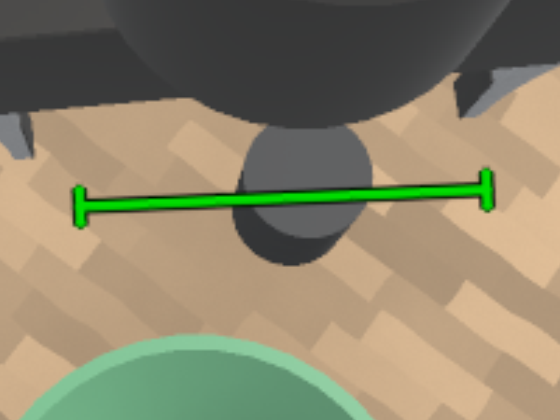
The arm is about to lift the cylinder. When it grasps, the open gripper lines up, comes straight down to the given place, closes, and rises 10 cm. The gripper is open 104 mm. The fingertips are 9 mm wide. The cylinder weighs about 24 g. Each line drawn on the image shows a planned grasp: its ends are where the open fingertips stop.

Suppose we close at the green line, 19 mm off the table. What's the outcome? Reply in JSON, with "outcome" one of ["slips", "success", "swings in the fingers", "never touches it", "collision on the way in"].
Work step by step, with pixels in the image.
Open fingertips: [79, 206] and [486, 189]
Way in: clear.
The fingers overlap it by 15 mm from their tips.
Width at the pads: 30 mm
Once gripped, the pads press on it head-on.
Weight: about 24 g
Center of mass: [298, 193], 2 mm horizontally from the middle of where it's gripped
The pads can hold that.
Answer: {"outcome": "success"}
